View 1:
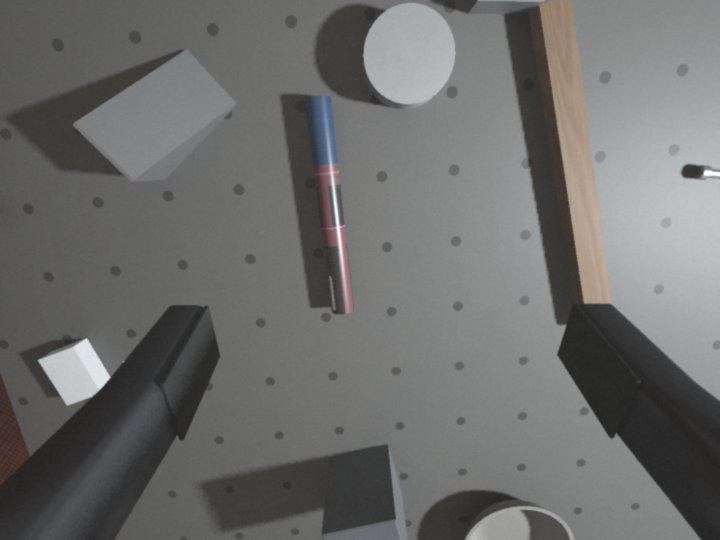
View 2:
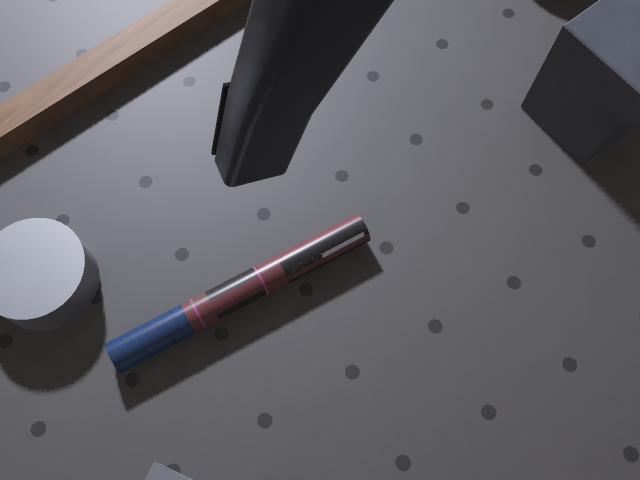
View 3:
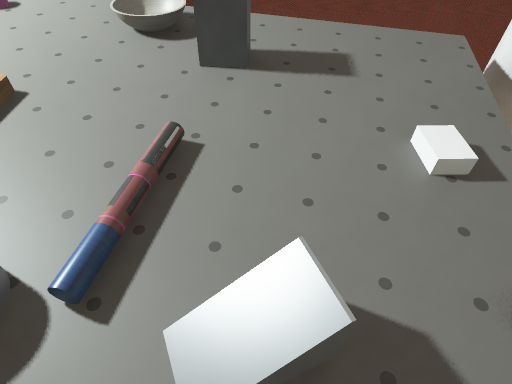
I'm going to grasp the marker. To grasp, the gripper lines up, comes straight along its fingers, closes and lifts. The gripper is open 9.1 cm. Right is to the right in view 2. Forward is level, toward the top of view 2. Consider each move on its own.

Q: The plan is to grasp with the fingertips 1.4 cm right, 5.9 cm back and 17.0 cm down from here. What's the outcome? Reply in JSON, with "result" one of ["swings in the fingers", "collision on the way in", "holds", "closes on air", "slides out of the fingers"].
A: {"result": "holds"}

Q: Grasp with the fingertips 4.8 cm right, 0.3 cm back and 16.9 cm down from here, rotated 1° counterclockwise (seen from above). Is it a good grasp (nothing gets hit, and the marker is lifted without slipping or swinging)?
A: Yes.

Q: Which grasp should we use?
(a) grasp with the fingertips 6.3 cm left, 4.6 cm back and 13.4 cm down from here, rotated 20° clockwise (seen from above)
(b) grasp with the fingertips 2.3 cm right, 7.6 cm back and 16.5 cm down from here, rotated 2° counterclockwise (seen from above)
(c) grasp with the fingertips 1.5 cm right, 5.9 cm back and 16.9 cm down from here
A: (c)

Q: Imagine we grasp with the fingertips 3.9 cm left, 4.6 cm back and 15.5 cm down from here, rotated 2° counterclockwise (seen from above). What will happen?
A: The fingers miss it, and close on air.

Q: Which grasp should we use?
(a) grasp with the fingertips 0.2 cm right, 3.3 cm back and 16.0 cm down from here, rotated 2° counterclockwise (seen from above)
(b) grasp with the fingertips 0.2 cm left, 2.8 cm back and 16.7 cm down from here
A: (b)

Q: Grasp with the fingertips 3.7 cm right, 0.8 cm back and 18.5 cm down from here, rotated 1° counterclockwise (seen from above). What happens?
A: A finger hits the table on the way in.

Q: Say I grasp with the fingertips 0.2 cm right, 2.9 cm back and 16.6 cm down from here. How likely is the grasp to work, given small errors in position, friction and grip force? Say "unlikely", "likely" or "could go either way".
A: could go either way

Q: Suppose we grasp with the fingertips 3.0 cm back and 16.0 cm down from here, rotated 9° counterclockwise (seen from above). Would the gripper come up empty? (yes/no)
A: yes
